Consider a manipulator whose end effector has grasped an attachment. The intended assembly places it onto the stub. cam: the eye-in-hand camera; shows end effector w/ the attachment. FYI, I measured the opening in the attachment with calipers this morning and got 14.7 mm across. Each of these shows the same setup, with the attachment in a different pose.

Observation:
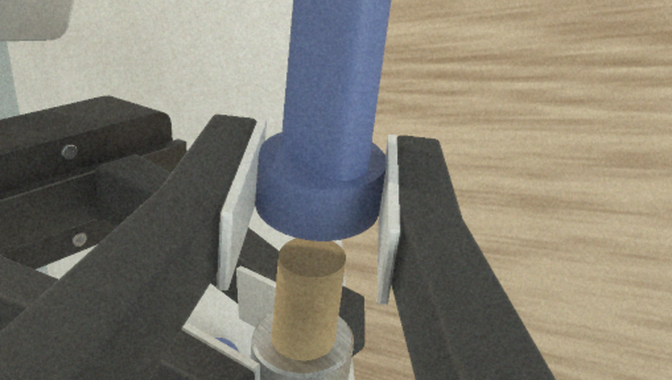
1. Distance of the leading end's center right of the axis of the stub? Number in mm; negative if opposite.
0.0

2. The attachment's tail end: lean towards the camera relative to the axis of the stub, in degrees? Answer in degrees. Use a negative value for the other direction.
0

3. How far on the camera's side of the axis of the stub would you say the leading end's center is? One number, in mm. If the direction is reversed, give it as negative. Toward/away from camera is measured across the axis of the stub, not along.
0.0

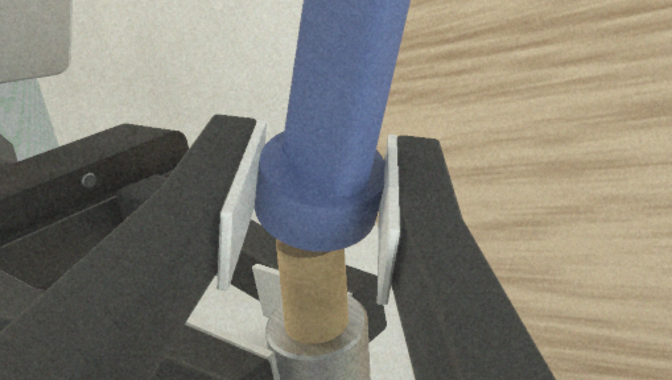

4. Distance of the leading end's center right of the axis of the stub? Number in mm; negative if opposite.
1.8

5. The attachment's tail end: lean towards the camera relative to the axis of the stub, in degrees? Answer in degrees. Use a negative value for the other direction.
12

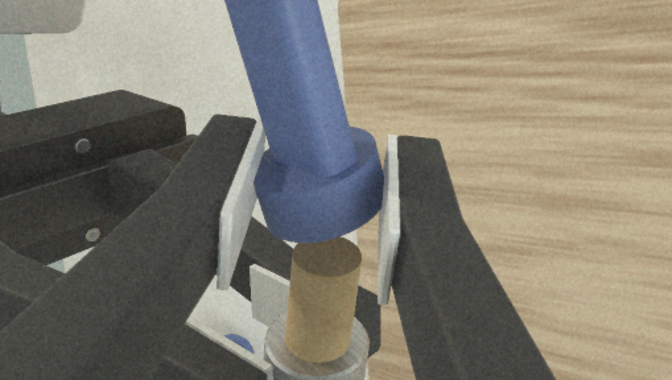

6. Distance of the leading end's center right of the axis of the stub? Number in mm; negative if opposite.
-1.2

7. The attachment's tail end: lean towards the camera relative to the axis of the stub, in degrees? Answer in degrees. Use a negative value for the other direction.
1

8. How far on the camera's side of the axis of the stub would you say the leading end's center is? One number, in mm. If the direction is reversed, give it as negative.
-4.1

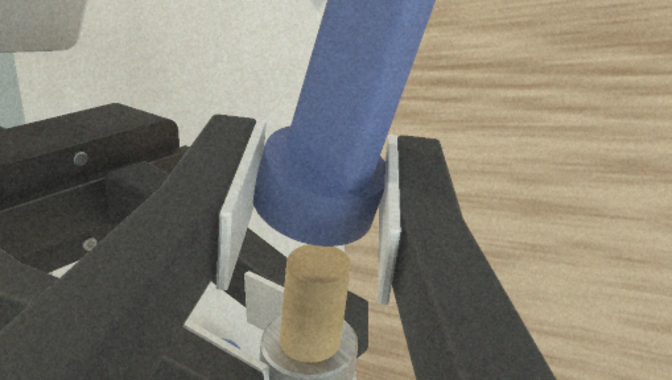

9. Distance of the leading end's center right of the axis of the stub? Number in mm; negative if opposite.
-2.5

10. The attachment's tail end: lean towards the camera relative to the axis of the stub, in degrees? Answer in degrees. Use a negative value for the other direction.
4

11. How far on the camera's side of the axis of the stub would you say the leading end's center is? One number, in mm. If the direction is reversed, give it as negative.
4.7

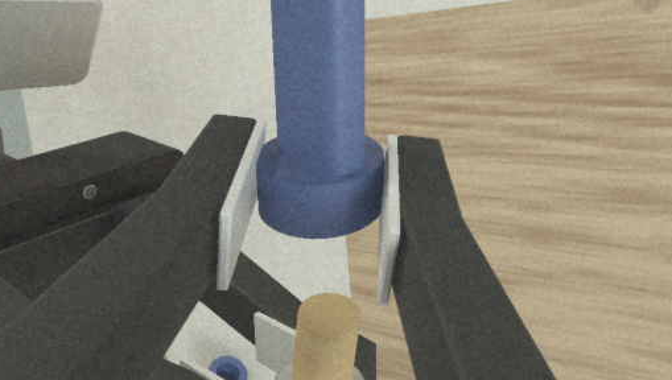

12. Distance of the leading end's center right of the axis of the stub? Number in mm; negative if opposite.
-4.2

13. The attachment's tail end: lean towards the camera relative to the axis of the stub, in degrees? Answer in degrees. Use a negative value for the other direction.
-1

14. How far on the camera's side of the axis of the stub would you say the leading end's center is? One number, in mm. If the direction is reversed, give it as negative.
3.7

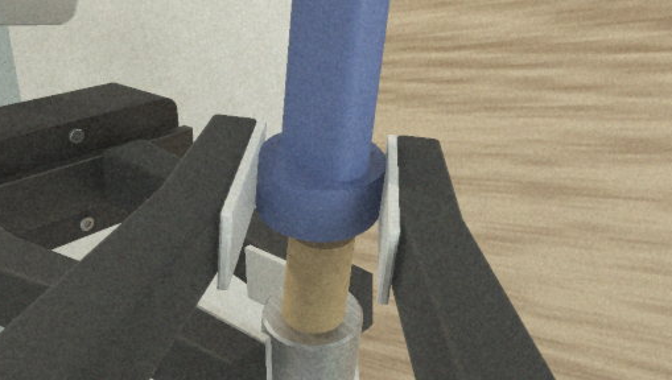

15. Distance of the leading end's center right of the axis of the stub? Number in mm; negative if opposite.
-1.4

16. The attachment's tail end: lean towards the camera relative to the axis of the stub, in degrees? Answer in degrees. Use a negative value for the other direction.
1

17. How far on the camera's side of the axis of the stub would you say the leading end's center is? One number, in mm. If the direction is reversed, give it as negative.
2.7

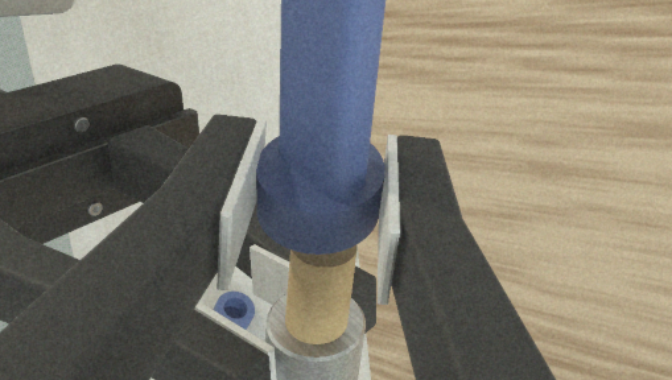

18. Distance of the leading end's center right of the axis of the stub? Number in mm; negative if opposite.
-1.8

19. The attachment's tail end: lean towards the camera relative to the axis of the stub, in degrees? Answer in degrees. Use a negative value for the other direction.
9

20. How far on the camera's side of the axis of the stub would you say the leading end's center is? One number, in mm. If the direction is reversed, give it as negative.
-0.3

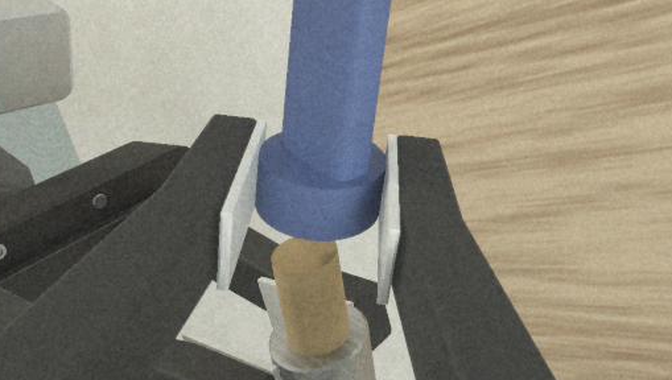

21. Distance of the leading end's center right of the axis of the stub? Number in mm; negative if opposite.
4.2

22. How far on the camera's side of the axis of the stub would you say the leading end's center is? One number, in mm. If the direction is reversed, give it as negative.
2.5
